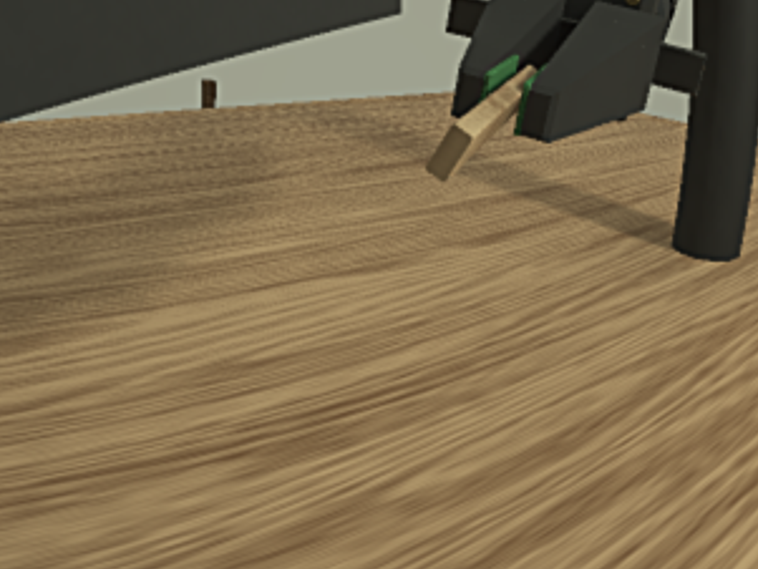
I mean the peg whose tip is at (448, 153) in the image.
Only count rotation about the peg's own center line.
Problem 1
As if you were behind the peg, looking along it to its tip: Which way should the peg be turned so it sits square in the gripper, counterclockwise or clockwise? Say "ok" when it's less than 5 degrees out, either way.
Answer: clockwise
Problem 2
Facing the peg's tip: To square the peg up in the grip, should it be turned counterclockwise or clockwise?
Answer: counterclockwise
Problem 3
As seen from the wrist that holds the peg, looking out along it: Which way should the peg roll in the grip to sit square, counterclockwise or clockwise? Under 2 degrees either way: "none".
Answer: clockwise
